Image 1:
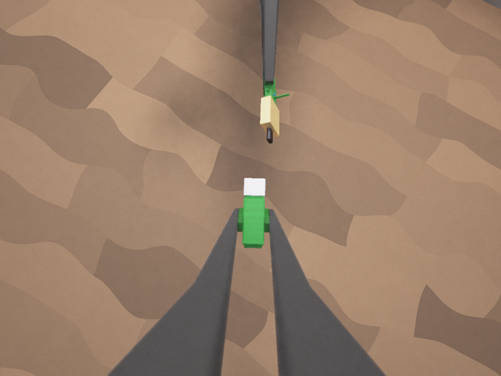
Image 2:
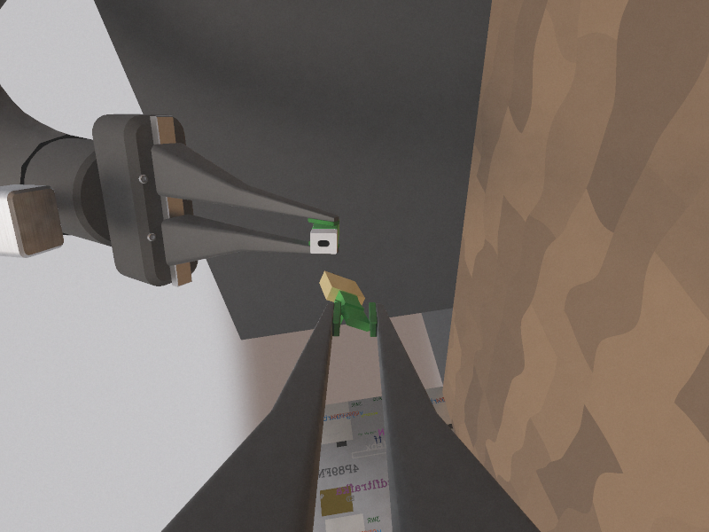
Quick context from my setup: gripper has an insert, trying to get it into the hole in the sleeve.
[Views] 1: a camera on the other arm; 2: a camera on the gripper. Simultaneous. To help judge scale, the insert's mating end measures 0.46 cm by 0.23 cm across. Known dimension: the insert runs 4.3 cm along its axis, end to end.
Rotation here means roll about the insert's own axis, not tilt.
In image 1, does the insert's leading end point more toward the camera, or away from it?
toward
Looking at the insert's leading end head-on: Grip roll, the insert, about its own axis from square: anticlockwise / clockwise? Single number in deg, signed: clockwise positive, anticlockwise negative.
-24.1
